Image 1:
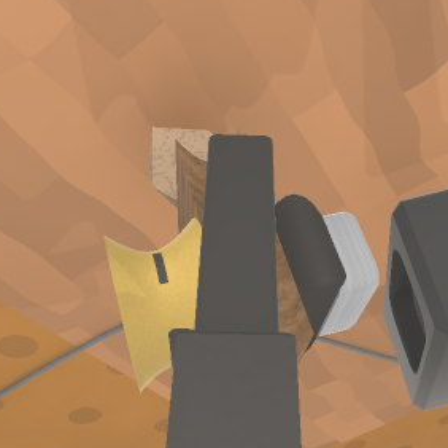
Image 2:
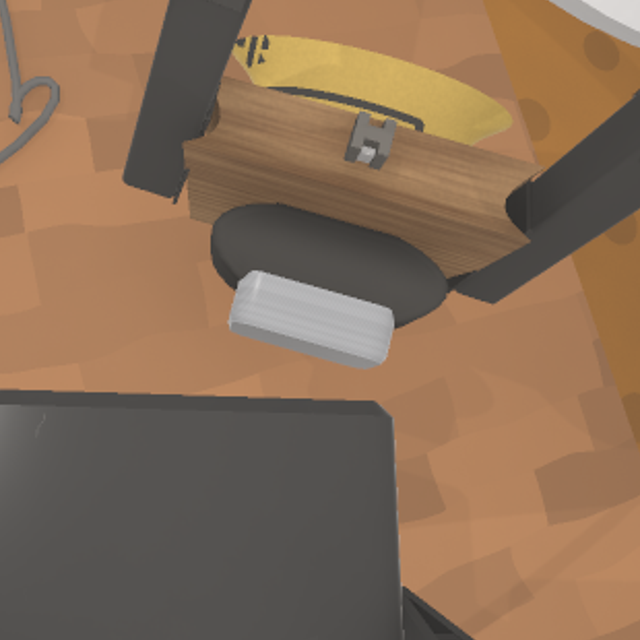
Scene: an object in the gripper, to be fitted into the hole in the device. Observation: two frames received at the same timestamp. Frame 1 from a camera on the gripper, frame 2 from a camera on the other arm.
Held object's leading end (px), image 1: [350, 272]
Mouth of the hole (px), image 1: [405, 314]
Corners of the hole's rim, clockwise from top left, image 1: [394, 241], [427, 330], [414, 378], [388, 301]
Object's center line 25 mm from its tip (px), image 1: [250, 294]
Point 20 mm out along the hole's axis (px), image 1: [328, 332]
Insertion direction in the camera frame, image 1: [0.97, -0.23, -0.05]
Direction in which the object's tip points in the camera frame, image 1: [0.95, -0.21, 0.22]
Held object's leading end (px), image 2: [301, 346]
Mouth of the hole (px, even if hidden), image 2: [216, 406]
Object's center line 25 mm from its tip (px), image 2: [335, 220]
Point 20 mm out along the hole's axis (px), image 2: [219, 291]
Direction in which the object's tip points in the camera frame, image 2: [-0.27, 0.94, -0.21]
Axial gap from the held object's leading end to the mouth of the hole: 12.2 mm
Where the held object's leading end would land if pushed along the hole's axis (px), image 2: [302, 413]
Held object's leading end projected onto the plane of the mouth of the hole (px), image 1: [401, 260]
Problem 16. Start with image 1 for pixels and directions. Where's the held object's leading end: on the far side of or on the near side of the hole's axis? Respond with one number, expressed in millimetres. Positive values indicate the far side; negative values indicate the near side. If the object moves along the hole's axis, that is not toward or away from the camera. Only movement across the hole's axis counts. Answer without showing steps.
-11.5
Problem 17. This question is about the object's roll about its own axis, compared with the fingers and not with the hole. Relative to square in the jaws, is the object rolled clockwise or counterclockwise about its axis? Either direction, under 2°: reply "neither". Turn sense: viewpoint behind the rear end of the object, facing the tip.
Clockwise
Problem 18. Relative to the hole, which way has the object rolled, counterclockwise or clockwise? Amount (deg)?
4° clockwise
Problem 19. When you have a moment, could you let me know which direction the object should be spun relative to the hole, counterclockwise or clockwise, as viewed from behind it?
Counterclockwise
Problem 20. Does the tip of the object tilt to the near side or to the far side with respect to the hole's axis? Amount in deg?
16° to the far side
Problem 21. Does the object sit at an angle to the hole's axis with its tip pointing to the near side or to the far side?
Far side
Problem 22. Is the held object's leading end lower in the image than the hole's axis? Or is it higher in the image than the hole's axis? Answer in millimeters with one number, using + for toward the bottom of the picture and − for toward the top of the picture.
-13.1
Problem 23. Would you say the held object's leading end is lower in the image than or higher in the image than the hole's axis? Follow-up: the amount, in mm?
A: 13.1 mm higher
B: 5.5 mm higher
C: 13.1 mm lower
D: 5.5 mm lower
A
